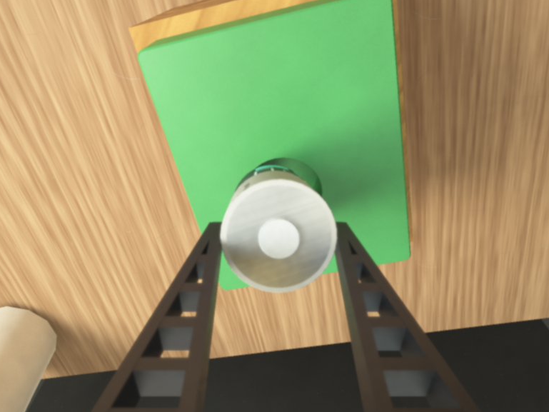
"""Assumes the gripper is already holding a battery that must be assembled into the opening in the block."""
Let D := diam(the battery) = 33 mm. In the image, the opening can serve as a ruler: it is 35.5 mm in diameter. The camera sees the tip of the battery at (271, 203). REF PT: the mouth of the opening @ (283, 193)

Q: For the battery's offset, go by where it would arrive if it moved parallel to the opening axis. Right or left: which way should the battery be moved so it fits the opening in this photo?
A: right

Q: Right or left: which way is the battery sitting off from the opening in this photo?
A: left

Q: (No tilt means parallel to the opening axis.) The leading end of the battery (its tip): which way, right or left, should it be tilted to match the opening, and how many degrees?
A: Right, 3°

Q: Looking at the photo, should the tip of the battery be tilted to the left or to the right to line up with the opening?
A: To the right.

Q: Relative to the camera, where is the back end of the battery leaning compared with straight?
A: Toward the camera

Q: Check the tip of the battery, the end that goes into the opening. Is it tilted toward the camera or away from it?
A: Away from it

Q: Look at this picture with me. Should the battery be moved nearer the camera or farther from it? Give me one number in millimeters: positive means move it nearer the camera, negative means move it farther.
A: -3 mm

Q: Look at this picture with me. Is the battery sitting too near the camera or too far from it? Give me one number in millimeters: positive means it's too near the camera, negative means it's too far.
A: +3 mm

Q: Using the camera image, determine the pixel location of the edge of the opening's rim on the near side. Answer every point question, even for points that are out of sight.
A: (282, 157)

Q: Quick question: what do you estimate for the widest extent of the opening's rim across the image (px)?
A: 78

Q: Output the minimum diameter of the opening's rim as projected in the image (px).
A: 69

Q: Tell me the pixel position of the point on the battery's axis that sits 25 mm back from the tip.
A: (274, 214)

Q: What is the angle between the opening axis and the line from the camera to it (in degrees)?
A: 28

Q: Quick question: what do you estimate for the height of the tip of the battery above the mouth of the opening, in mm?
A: 14

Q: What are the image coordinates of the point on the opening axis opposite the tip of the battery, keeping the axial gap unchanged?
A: (283, 209)

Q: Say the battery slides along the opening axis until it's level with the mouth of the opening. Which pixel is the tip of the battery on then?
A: (272, 188)

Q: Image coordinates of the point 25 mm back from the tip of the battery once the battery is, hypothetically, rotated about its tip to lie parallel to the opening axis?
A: (271, 236)
